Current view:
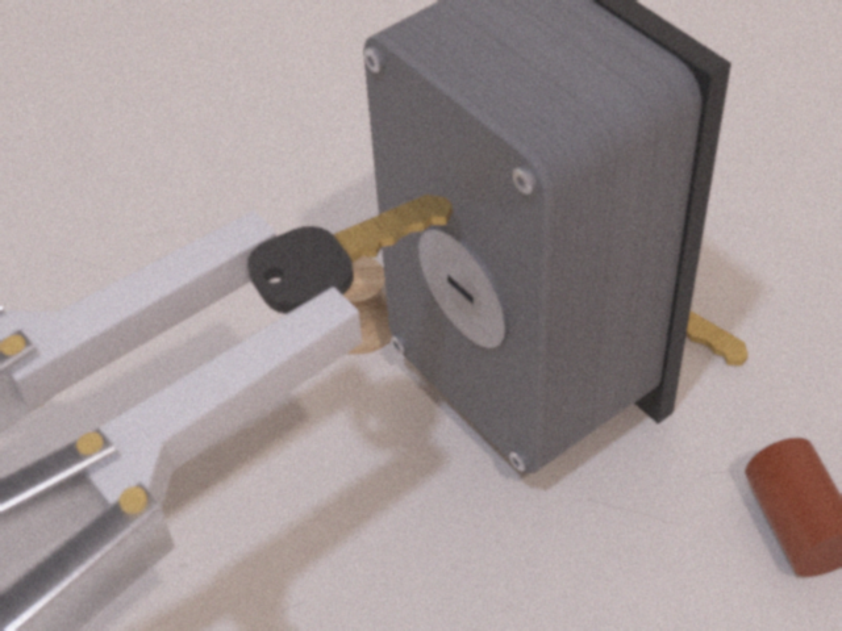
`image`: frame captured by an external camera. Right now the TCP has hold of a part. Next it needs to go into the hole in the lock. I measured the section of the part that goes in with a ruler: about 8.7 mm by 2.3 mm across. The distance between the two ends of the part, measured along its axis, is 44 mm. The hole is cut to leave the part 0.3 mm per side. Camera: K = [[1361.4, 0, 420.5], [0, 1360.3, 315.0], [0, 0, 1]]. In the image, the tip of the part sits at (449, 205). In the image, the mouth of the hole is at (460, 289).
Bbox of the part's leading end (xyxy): [446, 197, 453, 212]
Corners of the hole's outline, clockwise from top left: (447, 273), (473, 297), (474, 305), (447, 281)
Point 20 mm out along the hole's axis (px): (389, 334)
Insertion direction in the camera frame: [0.79, -0.49, 0.37]
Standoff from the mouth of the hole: 1.4 mm
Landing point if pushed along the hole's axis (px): (455, 202)
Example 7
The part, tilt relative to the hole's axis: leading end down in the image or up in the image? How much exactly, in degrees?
Down, 7°
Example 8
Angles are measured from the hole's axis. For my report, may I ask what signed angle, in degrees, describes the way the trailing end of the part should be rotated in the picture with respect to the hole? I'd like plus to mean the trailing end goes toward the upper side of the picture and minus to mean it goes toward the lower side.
-7°
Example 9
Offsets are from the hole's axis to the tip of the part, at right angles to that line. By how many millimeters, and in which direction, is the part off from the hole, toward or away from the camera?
20.9 mm toward the camera
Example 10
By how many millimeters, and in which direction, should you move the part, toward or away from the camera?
20.9 mm away from the camera
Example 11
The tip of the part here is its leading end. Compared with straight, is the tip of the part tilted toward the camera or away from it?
The tip is tilted 5° toward the camera.
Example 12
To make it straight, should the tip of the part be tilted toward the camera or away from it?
The tip should be tilted 5° away from the camera.
